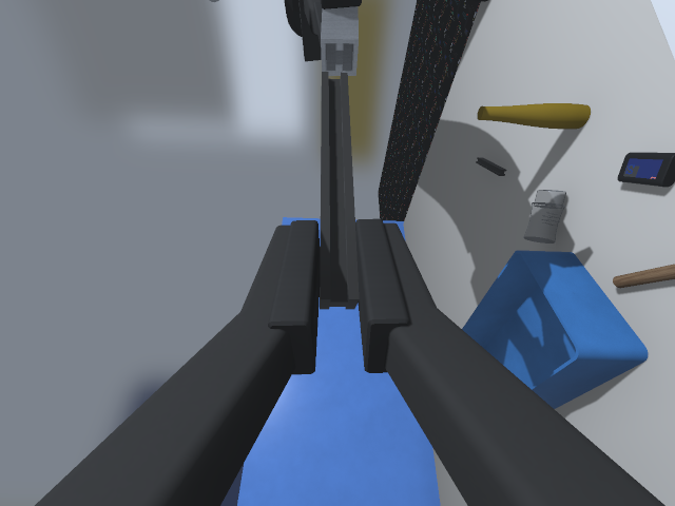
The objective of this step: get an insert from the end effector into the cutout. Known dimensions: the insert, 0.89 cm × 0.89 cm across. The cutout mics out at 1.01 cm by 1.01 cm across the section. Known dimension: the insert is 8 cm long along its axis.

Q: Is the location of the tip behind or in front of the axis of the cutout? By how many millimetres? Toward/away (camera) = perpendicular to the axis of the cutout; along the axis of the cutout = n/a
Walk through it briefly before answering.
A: Tip at x=333, y=84, cutout at x=339, y=58
Gap along the axis ≈ 16.1 mm
Pushed straight in, it lands at x=334, y=54
Its miss has a component of 3.9 px toward the viewer
Scale that way ≈ 2.69 px/mm
Offset = 3.9 / 2.69 = 1.4 mm
=> In front, 1.4 mm
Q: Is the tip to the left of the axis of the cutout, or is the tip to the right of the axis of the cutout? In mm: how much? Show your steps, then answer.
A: Tip at x=333, y=84, cutout at x=339, y=58
Gap along the axis ≈ 16.1 mm
Pushed straight in, it lands at x=334, y=54
Its miss has a component of 4.8 px to the left
Scale that way ≈ 2.64 px/mm
Offset = 4.8 / 2.64 = 1.8 mm
=> Left, 1.8 mm
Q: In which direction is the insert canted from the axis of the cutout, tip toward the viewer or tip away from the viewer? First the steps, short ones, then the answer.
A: Tip at x=333, y=84
50 mm back along its center line: x=336, y=201
If it were straight, that would be at x=331, y=205
The difference has a component of 4.6 px toward the viewer
At about 1.91 px/mm, that's 4.6 / 1.91 = 2.4 mm
Its tail end leans asin(2.4 / 50) = 3° that way, so its tip points away from the viewer
=> Away
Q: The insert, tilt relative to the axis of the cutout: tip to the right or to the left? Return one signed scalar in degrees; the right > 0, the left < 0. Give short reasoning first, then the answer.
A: Tip at x=333, y=84
50 mm back along its center line: x=336, y=201
If it were straight, that would be at x=331, y=205
The difference has a component of 5.2 px to the right
At about 3.49 px/mm, that's 5.2 / 3.49 = 1.5 mm
Its tail end leans asin(1.5 / 50) = 2° that way, so its tip points to the left
=> -2
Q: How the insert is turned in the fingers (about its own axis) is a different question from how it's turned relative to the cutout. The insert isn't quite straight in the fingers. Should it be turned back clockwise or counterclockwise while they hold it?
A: It should be turned back counterclockwise, 4 degrees.
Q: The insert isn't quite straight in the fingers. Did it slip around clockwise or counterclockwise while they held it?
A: It slipped around clockwise, 4 degrees.
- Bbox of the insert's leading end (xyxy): [321, 71, 347, 96]
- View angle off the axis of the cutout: 33°
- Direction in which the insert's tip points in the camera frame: [-0.02, -0.91, 0.42]
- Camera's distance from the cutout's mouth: 13.3 cm
